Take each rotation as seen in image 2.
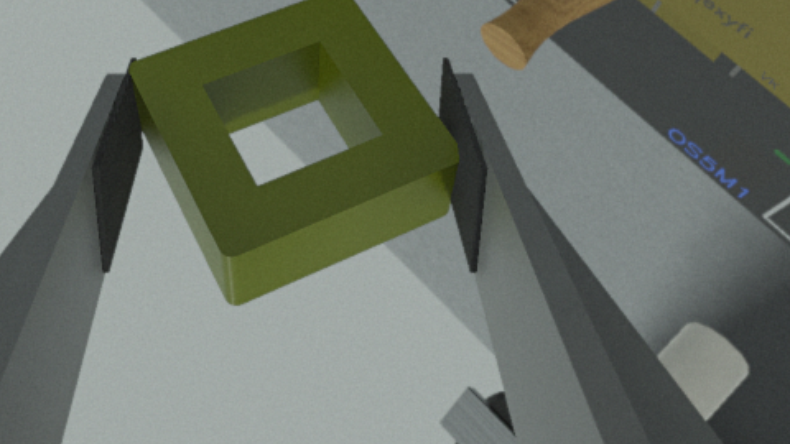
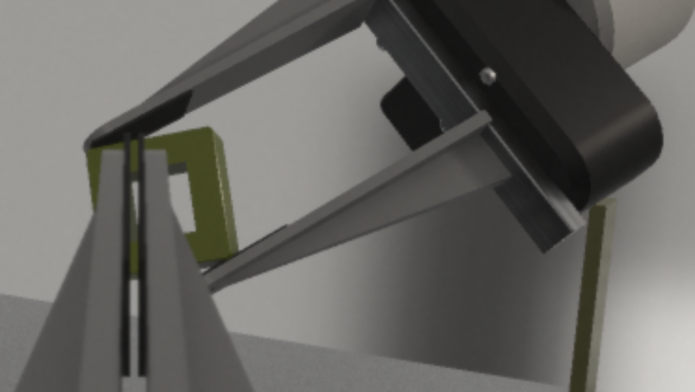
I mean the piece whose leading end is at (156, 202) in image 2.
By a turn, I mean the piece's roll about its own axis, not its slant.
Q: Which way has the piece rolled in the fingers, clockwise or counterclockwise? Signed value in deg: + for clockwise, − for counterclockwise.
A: 26
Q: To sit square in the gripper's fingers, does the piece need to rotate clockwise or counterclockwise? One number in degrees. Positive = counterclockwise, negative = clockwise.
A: 26
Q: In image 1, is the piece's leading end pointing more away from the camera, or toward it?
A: away
